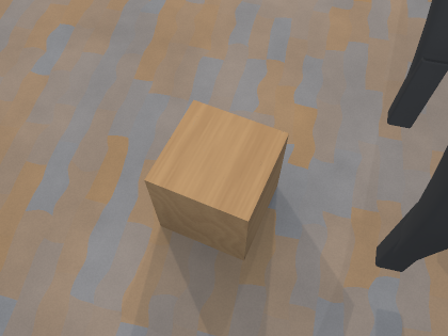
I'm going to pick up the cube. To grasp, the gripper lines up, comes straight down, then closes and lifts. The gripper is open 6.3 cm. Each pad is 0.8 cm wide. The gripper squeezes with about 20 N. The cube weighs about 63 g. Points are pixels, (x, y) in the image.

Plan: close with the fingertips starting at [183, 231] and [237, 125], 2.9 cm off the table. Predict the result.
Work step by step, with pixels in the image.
Way in: clear.
The fingers overlap it by 1.8 cm from their tips.
Width at the pads: 4.7 cm
Once gripped, the pads press on it head-on.
Weight: about 63 g
Center of mass: [219, 183], 0.4 cm horizontally from the middle of where it's gripped
The pads can hold that.
Answer: It's held firmly, and lifts cleanly.
